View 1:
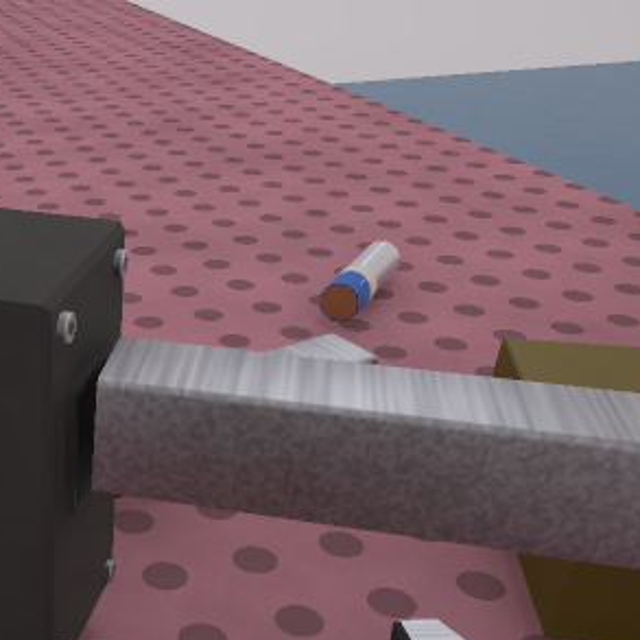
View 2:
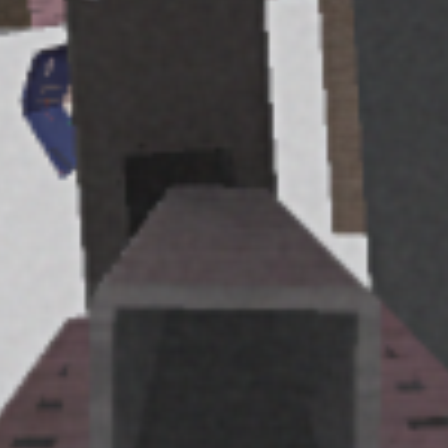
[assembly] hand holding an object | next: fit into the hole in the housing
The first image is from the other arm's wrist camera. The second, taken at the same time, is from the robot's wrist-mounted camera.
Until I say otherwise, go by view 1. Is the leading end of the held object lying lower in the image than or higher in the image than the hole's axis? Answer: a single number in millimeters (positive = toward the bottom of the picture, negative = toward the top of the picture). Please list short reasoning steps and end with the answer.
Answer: Tip at x=106, y=412, hole at x=97, y=425
Gap along the axis ≈ 3.6 mm
Pushed straight in, it lands at x=86, y=409
Its miss has a component of 14.2 px toward the top of the picture
Scale that way ≈ 5.91 px/mm
Offset = 14.2 / 5.91 = 2.4 mm
Answer: -2.4
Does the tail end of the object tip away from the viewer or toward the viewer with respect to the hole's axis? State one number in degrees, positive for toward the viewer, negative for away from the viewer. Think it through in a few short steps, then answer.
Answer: If it were straight, the object would be seen about 75° from end-on
It's seen about 81° from end-on
Its tail end leans 81 - 75 = 6° away from the viewer, so its tip points toward the viewer
Answer: -6
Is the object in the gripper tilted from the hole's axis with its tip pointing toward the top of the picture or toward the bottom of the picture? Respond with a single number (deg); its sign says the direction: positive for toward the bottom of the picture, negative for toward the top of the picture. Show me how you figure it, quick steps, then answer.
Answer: Tip at x=106, y=412
50 mm back along its center line: x=425, y=452
If it were straight, that would be at x=426, y=467
The difference has a component of 14.7 px toward the top of the picture
At about 6.66 px/mm, that's 14.7 / 6.66 = 2.2 mm
Its tail end leans asin(2.2 / 50) = 3° that way, so its tip points toward the bottom of the picture
Answer: +3
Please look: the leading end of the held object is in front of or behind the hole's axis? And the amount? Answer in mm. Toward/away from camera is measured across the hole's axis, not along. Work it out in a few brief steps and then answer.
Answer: Tip at x=106, y=412, hole at x=97, y=425
Gap along the axis ≈ 3.6 mm
Pushed straight in, it lands at x=86, y=409
Its miss has a component of 13.7 px toward the viewer
Scale that way ≈ 1.57 px/mm
Offset = 13.7 / 1.57 = 8.7 mm
Answer: in front, 8.7 mm
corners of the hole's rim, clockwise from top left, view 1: x=117, y=344, x=113, y=447, x=76, y=507, x=77, y=398
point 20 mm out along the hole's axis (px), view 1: x=209, y=445
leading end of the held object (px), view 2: x=218, y=239
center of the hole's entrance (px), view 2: x=181, y=206
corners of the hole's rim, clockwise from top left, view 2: x=123, y=155, x=233, y=147, x=240, y=257, x=130, y=265
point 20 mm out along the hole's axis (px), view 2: x=191, y=214
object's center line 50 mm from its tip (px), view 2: x=221, y=273
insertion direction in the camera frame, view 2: [-0.04, -0.05, 1.00]
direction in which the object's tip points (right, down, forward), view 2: [0.07, -0.04, 1.00]
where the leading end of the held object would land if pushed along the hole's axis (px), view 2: x=216, y=237
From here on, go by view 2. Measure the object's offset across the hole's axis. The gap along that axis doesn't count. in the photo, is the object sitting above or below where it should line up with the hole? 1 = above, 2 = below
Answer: 2
